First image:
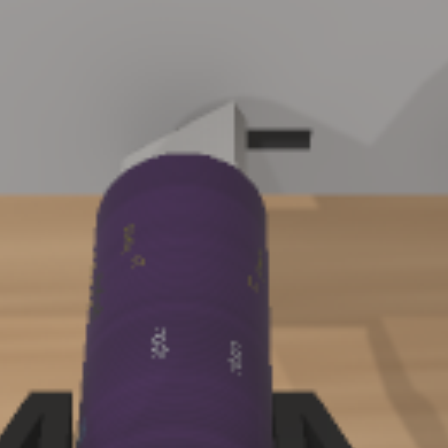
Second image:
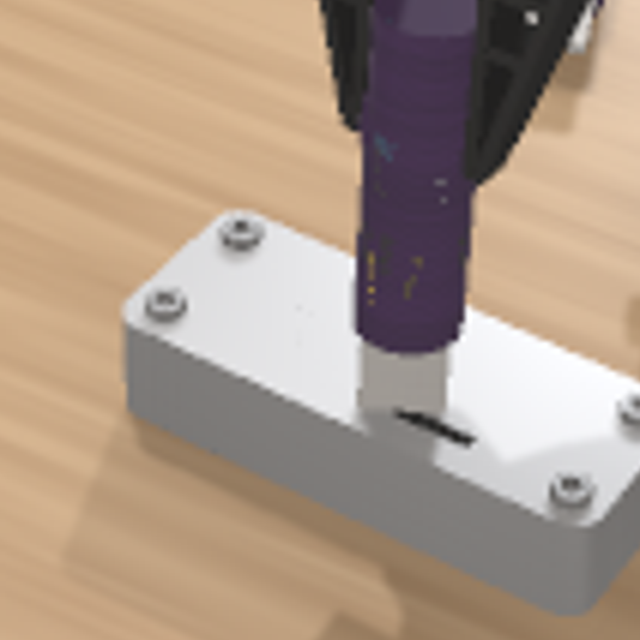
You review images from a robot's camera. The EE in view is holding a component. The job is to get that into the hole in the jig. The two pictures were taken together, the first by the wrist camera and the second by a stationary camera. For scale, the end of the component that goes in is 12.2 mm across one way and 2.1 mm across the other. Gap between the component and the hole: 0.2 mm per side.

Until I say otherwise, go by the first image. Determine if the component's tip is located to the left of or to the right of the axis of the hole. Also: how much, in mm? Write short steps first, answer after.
Tip at (183, 137), hole at (243, 139)
Gap along the axis ≈ 0.4 mm
Pushed straight in, it lands at (183, 135)
Its miss has a component of 59.6 px to the left
Scale that way ≈ 10.75 px/mm
Offset = 59.6 / 10.75 = 5.5 mm
Answer: left, 5.5 mm
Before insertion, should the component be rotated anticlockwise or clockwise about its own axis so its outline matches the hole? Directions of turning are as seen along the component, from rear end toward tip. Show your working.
Across its tip, its midline runs from (131, 164) to (237, 109)
Matched to the hole, that would run from (121, 136) to (246, 138)
So it's rolled about 32° anticlockwise
Answer: clockwise
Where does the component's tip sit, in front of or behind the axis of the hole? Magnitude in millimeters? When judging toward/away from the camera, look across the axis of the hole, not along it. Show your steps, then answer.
The first image: tip at (183, 137), hole at (243, 139)
The second image: tip at (400, 406), hole at (433, 425)
Let g be the gap along the axis, d the offset away from the first image's camera, and s the offset to the right in the first image
s ≈ -5.5 mm
In the first image it looks -0.4 mm out along the axis: 0.58 g + 0.81 d + 0.02 s = -0.4
In the second image it looks 2.5 mm out along the axis: 0.71 g - 0.62 d - 0.33 s = 2.5
Solving: g = 0.4 mm, d = -0.6 mm
Answer: in front, 0.6 mm
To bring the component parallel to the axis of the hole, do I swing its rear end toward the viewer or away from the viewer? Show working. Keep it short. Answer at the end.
If it were straight, the component would be seen about 36° from end-on
It's seen about 31° from end-on
Its rear end leans 36 - 31 = 5° toward the viewer, so its tip points away from the viewer
Answer: away
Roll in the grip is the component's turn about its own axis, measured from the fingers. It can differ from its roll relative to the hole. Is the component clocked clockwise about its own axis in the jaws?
no
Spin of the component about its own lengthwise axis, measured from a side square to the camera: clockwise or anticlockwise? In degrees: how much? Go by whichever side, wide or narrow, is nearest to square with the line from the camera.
anticlockwise, 33°
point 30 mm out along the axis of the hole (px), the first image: (251, 352)
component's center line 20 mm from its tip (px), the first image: (180, 257)
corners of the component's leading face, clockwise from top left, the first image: (125, 156), (232, 101), (243, 117), (136, 172)
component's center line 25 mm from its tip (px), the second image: (412, 263)
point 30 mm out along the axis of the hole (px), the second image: (441, 263)
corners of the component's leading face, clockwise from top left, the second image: (359, 399), (442, 403), (442, 413), (358, 408)
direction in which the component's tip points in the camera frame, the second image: [-0.10, 0.82, 0.57]
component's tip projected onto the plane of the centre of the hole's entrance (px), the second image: (400, 408)
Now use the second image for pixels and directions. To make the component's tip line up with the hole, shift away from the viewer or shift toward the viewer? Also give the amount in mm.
toward, 3.2 mm
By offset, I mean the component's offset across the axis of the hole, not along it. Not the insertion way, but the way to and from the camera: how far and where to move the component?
3.2 mm closer to the camera
